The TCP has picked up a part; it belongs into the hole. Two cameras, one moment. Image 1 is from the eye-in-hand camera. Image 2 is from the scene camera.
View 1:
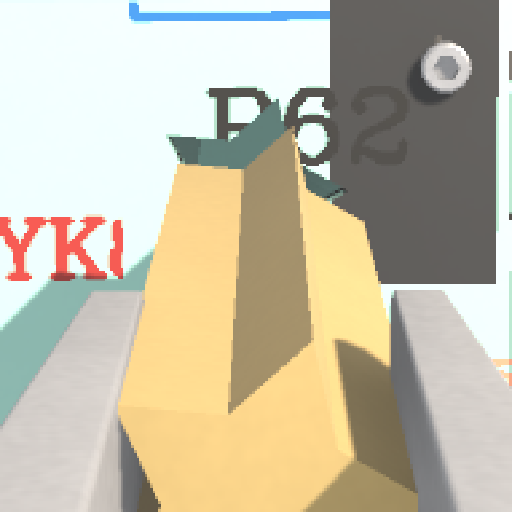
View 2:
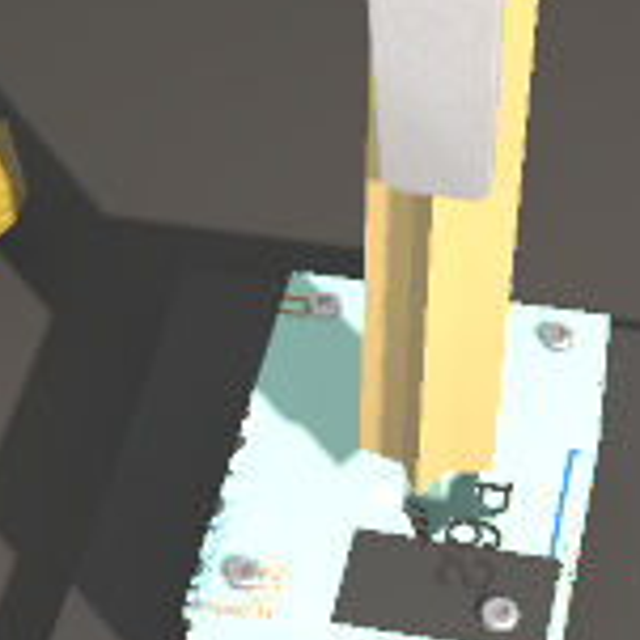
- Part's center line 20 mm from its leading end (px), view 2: x=437, y=320
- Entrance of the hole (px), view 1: x=248, y=191
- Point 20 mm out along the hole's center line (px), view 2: x=435, y=374

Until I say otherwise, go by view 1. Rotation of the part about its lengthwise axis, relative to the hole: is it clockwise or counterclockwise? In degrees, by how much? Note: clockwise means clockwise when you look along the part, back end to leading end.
0°
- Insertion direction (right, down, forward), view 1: [-0.01, -0.18, 0.98]

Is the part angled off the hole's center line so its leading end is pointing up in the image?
No
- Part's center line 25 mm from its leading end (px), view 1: x=260, y=294
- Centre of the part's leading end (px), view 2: x=430, y=444
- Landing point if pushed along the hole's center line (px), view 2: x=430, y=499

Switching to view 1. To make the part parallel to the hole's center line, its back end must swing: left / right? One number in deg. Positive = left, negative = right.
0
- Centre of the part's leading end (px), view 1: x=261, y=222

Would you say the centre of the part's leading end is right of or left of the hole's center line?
Right

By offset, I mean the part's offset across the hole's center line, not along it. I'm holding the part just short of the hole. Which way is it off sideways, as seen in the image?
Right.
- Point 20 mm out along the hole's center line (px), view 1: x=245, y=250

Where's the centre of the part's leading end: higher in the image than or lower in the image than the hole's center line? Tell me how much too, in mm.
0 mm
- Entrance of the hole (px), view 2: x=435, y=492
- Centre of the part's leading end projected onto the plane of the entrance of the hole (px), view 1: x=261, y=195
